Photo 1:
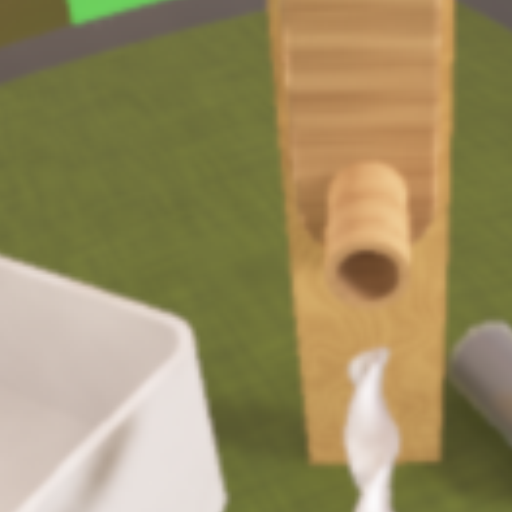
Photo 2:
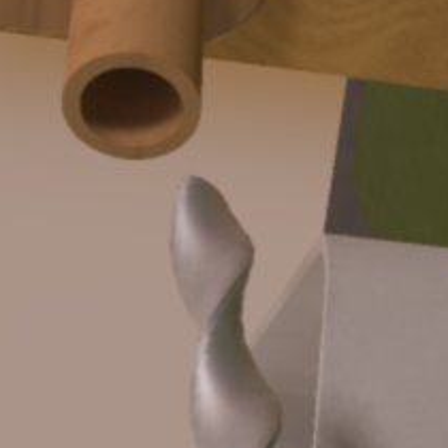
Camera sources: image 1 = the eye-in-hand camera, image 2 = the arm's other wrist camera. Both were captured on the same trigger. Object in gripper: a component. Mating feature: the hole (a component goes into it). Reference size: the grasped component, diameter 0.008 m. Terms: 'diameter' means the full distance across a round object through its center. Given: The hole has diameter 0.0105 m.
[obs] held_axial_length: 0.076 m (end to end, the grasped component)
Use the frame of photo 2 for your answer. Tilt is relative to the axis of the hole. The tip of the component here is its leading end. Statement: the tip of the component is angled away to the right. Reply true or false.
false
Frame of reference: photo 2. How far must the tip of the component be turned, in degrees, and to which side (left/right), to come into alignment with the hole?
7 degrees, right
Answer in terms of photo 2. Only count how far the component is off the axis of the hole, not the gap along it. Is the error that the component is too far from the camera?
Yes
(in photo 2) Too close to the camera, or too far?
Too far.
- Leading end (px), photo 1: (368, 360)
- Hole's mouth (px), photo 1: (367, 276)
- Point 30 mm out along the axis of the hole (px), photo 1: (368, 400)
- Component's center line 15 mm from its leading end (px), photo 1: (372, 434)
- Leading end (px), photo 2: (205, 201)
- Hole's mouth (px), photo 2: (131, 107)
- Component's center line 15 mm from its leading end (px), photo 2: (221, 312)
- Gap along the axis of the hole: 12.3 mm
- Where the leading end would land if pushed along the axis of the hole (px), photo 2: (208, 118)
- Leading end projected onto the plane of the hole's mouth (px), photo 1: (368, 313)
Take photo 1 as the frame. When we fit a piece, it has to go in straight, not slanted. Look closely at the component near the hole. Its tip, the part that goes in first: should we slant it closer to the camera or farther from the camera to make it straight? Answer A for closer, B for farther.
B
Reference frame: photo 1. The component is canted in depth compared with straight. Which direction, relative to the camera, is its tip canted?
Toward the camera
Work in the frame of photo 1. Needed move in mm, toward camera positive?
7.9 mm
